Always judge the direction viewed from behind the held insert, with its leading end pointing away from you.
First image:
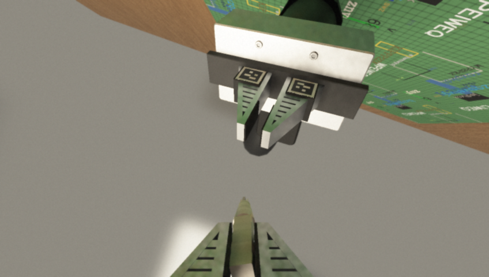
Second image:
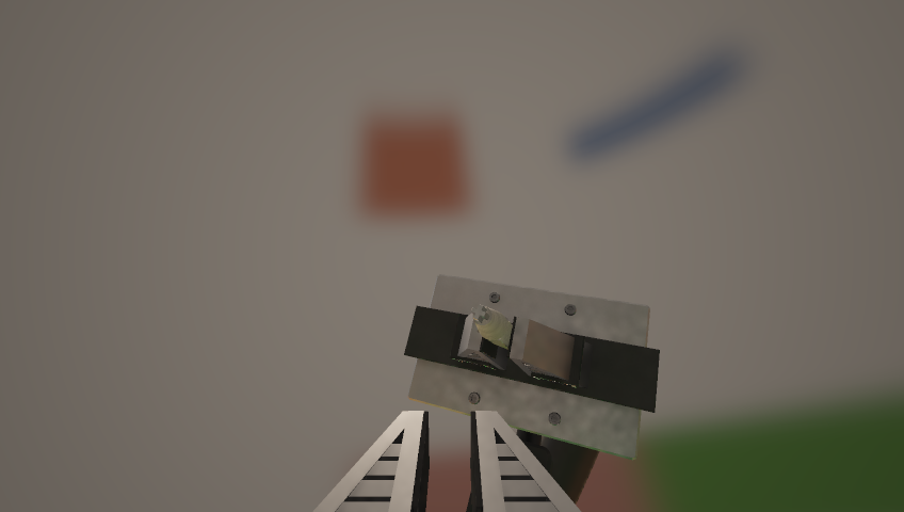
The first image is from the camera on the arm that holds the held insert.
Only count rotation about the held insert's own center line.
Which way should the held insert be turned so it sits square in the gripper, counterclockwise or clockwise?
Clockwise
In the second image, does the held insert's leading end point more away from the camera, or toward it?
Toward
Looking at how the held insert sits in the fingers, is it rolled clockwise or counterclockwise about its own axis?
Counterclockwise
